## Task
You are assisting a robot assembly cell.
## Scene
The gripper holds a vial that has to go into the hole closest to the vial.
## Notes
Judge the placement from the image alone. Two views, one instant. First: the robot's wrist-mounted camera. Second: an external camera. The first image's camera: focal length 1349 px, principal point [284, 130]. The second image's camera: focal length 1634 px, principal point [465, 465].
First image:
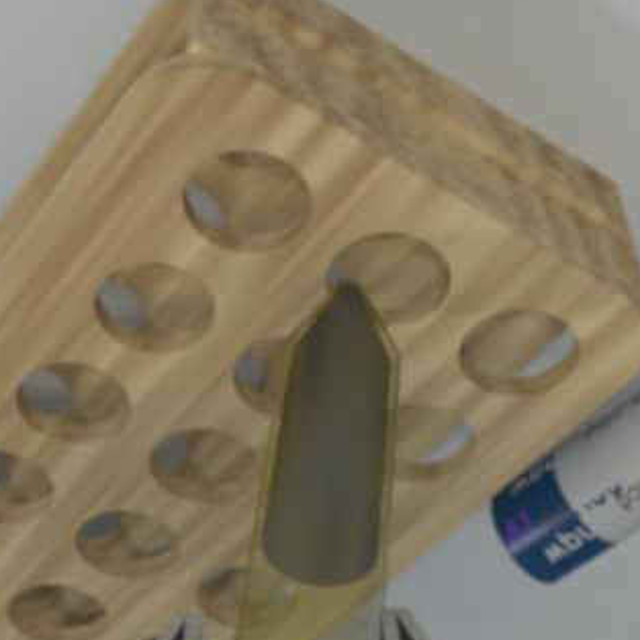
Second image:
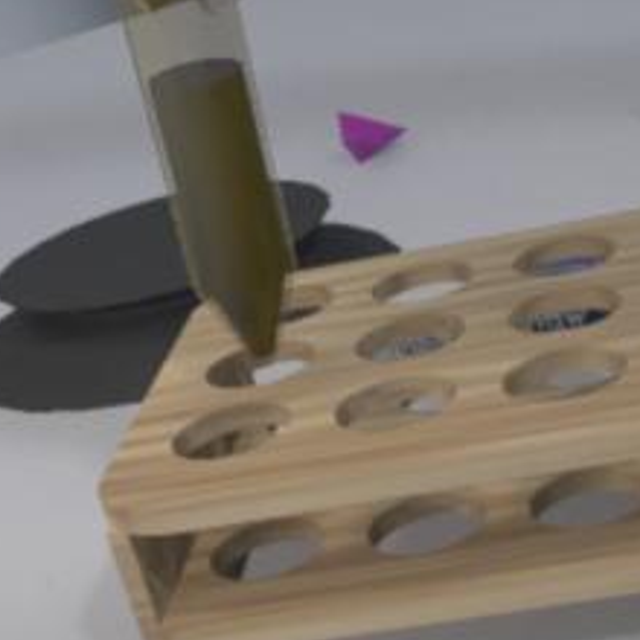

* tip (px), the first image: [349, 288]
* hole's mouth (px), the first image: [388, 280]
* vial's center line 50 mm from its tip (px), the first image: [315, 582]
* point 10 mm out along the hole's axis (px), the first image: [391, 328]
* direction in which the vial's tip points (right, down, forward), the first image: [0.12, -0.57, 0.81]
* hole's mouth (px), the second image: [260, 363]
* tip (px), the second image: [264, 357]
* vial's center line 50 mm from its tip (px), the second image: [187, 43]
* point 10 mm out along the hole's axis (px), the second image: [243, 305]
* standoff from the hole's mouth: 0.0029 m
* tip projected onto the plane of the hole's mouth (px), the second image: [269, 373]
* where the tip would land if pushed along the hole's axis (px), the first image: [349, 275]
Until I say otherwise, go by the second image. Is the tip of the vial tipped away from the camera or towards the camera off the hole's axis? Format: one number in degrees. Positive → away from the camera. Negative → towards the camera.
5
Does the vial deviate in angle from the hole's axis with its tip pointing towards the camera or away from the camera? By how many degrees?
away, 5 degrees
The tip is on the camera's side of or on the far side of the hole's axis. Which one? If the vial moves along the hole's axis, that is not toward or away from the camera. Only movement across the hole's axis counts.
camera's side
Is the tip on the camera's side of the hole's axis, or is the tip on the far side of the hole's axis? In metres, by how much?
camera's side, 0.0057 m
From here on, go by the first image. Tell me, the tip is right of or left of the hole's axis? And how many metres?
left, 0.0056 m
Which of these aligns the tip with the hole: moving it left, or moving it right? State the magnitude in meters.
right, 0.0056 m
